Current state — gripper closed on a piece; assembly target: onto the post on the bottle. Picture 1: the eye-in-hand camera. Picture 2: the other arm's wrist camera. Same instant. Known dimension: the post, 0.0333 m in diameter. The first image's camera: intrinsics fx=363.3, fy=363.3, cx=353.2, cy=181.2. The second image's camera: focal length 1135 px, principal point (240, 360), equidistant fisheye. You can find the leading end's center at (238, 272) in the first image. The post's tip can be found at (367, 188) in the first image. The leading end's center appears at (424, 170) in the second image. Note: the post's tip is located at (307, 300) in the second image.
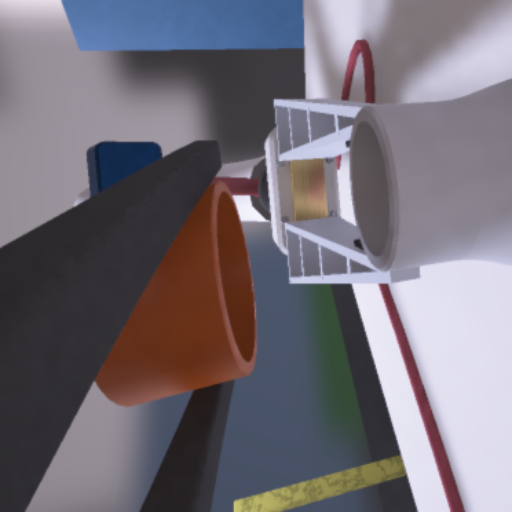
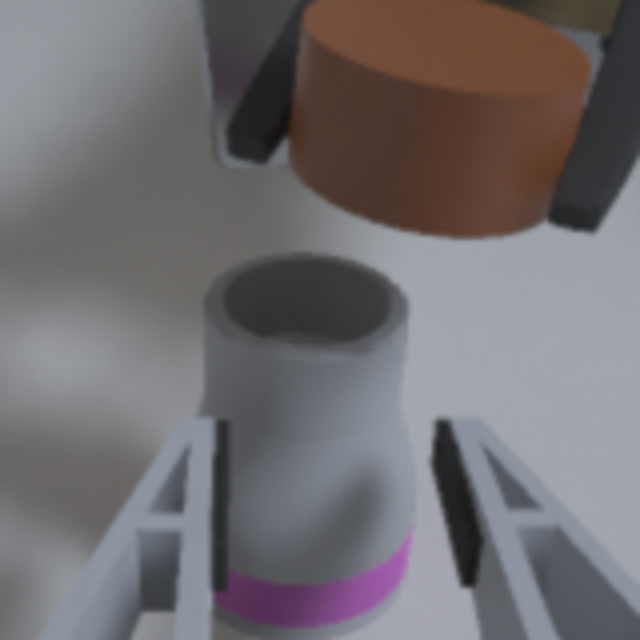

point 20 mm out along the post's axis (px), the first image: (266, 199)
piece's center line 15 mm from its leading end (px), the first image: (163, 288)
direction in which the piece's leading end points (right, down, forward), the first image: [0.97, -0.17, 0.18]
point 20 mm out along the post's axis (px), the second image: (312, 187)
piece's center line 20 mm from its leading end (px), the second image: (448, 40)
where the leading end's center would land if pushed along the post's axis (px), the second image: (408, 331)
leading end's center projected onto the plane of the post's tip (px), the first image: (363, 254)

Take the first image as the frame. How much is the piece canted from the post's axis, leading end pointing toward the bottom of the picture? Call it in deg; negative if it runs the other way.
-4.3

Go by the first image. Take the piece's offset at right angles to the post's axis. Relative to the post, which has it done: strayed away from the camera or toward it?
away

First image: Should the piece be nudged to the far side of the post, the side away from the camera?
No

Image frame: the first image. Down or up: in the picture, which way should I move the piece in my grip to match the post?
up

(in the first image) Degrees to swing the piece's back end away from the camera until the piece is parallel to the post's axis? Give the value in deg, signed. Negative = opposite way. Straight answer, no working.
-3.1

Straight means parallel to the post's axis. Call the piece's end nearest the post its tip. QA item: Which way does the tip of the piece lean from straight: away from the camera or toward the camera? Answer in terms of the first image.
The tip leans 3.1° toward the camera.

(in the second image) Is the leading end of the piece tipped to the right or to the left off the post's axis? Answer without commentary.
left

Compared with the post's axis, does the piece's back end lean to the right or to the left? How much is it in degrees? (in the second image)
right, 5.0°
